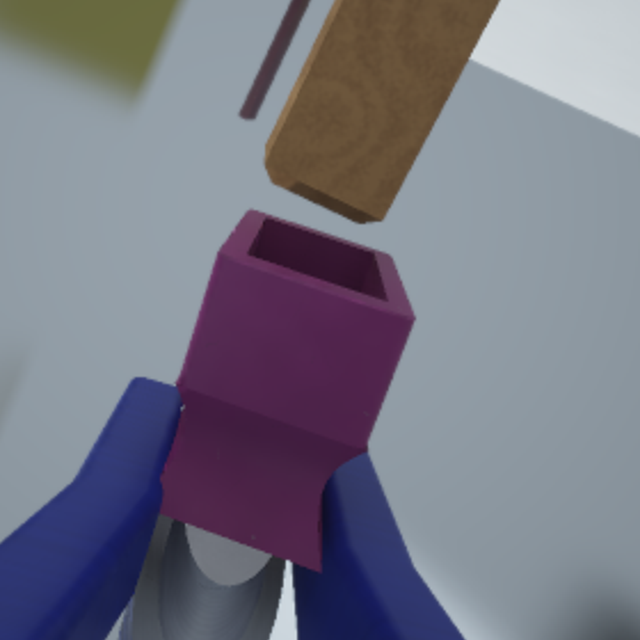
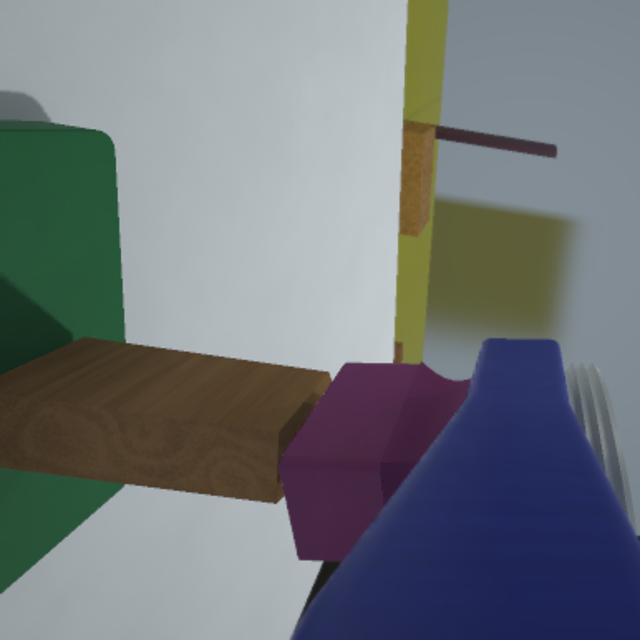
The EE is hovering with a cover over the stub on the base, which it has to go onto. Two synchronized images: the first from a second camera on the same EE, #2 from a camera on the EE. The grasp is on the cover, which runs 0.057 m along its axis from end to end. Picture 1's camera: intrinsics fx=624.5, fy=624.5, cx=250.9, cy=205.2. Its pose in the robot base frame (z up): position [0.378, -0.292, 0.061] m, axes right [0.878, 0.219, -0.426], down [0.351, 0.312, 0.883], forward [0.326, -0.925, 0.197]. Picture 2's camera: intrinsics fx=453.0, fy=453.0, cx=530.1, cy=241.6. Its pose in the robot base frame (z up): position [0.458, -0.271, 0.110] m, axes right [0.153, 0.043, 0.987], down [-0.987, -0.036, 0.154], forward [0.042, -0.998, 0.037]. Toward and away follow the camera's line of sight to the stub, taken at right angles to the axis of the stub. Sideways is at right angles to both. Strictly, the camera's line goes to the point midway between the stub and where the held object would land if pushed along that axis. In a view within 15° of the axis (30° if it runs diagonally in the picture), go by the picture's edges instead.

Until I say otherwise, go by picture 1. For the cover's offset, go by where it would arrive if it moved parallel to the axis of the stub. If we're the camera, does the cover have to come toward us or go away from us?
away from us
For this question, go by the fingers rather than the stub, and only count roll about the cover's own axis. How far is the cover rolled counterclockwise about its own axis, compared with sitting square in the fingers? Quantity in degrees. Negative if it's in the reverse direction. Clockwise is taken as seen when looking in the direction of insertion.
7
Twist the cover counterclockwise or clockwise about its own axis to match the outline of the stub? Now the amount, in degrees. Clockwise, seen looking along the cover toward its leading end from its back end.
6° clockwise
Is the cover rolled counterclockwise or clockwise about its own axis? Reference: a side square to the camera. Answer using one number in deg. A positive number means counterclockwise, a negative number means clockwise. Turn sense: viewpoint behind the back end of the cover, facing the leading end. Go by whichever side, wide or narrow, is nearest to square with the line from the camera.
-4
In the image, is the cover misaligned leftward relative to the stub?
No
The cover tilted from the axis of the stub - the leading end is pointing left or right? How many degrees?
8° left
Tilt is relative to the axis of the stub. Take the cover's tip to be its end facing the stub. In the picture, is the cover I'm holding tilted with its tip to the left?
Yes
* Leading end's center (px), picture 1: [318, 253]
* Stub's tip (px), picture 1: [311, 191]
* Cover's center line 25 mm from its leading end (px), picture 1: [261, 418]
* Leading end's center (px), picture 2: [324, 451]
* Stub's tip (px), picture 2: [314, 433]
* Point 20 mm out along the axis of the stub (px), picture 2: [405, 445]
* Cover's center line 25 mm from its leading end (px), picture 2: [451, 453]
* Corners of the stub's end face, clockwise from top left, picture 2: [333, 385], [330, 431], [291, 489], [294, 435]
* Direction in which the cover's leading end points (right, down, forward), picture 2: [-1.00, -0.02, 0.00]
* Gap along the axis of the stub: 5.9 mm
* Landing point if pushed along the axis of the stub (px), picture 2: [294, 446]
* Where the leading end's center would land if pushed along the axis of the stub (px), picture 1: [338, 214]
